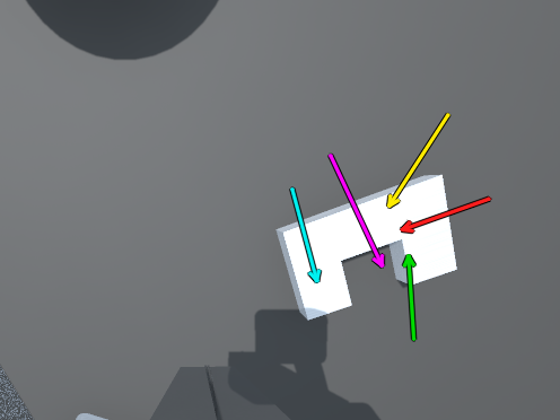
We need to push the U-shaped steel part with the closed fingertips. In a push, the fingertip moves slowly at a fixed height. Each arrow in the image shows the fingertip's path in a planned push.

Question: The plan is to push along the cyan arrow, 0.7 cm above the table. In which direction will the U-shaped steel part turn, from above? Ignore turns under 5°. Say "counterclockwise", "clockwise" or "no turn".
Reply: counterclockwise
